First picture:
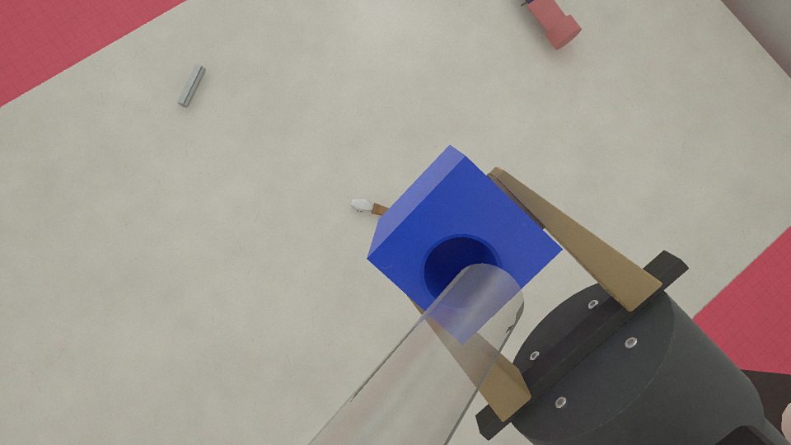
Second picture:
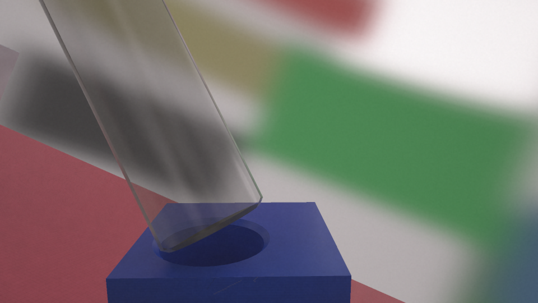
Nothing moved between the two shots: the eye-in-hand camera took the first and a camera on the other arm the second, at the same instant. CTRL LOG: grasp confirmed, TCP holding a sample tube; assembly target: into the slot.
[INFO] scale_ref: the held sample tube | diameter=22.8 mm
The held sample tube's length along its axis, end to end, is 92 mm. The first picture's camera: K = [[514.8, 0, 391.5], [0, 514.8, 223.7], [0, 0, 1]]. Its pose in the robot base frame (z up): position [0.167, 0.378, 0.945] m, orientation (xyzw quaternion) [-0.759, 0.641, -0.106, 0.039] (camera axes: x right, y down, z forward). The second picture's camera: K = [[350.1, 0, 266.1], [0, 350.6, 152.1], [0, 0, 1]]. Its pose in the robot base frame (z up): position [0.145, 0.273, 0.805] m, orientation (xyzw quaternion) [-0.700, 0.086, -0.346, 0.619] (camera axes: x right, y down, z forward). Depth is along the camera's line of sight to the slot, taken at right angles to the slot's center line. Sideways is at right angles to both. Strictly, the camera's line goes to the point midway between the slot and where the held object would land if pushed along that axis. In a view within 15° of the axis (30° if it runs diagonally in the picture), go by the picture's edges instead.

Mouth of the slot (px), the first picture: x=461, y=274
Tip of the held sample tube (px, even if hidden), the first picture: x=488, y=295
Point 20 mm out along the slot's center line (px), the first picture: x=468, y=295
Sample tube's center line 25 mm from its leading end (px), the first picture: x=457, y=338
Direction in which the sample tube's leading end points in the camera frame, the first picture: [0.49, -0.36, 0.80]
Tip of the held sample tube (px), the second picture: x=215, y=226
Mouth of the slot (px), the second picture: x=212, y=237
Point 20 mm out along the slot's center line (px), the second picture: x=209, y=153
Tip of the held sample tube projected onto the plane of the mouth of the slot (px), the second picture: x=216, y=256
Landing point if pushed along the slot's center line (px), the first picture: x=485, y=288
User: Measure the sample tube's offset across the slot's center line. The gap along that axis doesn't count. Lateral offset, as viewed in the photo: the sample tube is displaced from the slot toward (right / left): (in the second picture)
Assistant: Right
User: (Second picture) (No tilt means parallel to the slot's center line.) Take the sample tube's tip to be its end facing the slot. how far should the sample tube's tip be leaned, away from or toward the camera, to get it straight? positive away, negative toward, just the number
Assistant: +17°
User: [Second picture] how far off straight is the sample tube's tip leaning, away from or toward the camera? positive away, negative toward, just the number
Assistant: -17°
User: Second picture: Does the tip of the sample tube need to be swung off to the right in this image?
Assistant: No.
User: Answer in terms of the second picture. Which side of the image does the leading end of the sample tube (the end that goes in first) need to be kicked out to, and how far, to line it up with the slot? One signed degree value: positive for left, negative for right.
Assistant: 24°
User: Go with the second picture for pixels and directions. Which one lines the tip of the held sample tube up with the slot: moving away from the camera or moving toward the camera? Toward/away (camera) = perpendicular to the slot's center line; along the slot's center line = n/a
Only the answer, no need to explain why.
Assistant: Away
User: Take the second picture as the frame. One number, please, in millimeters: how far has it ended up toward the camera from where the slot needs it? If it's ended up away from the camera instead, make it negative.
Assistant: +9.3 mm
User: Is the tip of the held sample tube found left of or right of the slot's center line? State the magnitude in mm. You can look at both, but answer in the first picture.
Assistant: 5.7 mm right
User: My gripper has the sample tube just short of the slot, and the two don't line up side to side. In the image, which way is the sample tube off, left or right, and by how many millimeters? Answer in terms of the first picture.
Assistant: Right, 5.7 mm
